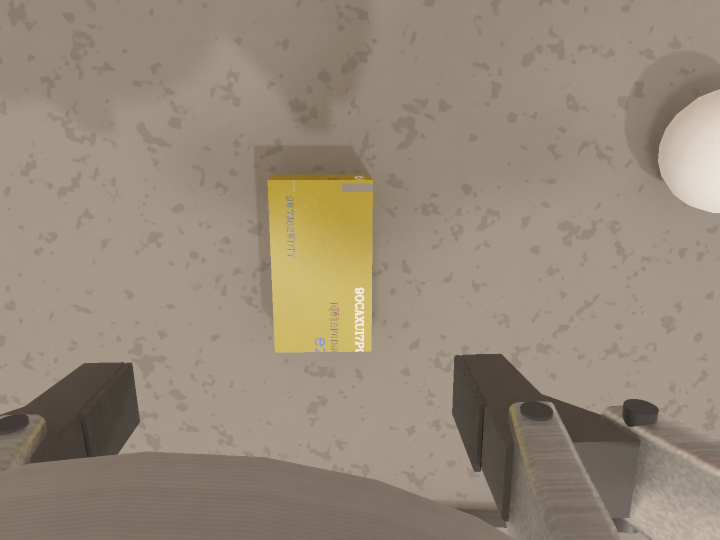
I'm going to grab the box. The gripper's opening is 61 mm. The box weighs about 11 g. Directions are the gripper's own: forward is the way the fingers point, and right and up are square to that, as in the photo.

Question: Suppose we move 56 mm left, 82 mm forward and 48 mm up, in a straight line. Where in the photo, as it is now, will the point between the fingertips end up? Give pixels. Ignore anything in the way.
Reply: (134, 130)

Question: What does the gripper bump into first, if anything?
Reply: Nothing
